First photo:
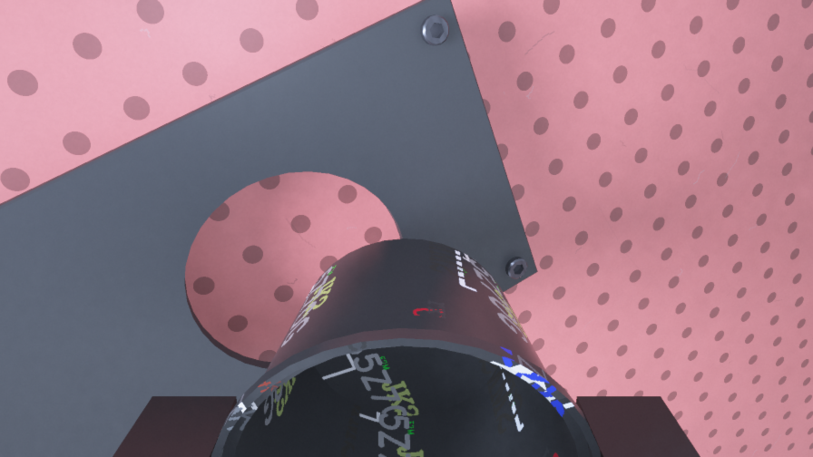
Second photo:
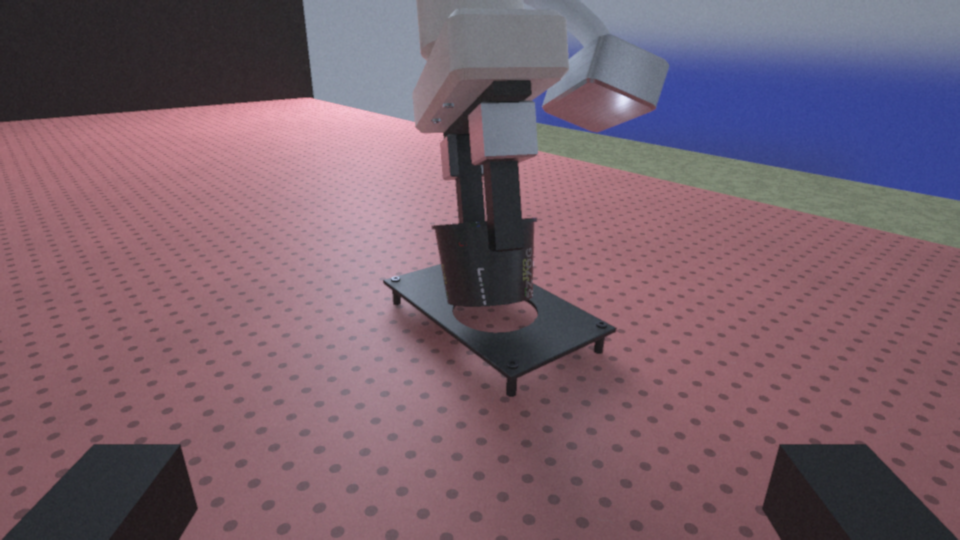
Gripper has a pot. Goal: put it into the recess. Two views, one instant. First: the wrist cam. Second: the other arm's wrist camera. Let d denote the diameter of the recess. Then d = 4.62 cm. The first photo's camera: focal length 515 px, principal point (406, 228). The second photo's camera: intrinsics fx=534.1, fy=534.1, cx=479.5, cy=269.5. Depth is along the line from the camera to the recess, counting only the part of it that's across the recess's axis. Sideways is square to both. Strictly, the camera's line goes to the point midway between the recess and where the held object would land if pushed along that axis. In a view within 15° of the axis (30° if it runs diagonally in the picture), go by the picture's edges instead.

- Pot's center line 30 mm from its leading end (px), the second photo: (485, 238)
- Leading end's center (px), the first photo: (406, 334)
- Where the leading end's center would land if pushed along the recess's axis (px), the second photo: (489, 327)
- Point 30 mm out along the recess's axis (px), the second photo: (496, 258)
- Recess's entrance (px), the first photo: (303, 277)
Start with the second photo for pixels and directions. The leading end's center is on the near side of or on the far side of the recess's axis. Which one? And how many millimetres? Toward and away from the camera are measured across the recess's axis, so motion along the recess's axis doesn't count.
Near side, 18.8 mm
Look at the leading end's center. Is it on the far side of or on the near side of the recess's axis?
Near side
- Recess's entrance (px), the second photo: (495, 309)
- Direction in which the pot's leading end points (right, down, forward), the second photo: [0.08, 0.99, 0.09]
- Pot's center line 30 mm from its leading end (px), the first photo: (406, 452)
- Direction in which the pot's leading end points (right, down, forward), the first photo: [0.00, -0.39, 0.92]
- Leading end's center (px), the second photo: (490, 299)
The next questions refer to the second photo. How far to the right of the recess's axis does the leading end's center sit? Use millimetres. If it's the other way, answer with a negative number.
-2.7
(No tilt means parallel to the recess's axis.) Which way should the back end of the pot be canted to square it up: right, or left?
It should be canted right.
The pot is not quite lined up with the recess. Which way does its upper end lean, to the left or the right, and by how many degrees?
To the left, 6°
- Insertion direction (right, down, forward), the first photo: [-0.34, -0.36, 0.87]
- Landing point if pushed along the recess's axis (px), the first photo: (381, 295)
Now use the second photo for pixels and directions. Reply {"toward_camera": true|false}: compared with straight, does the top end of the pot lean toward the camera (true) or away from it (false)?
{"toward_camera": false}
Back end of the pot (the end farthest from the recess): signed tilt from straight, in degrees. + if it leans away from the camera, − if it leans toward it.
19°
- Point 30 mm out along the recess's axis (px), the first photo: (335, 360)
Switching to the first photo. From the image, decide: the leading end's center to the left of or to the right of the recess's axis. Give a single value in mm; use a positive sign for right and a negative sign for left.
13.3
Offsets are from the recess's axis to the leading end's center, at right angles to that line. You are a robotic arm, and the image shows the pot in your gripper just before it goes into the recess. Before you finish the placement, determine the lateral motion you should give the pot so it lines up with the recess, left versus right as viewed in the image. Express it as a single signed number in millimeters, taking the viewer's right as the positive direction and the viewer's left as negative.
-13.3 mm
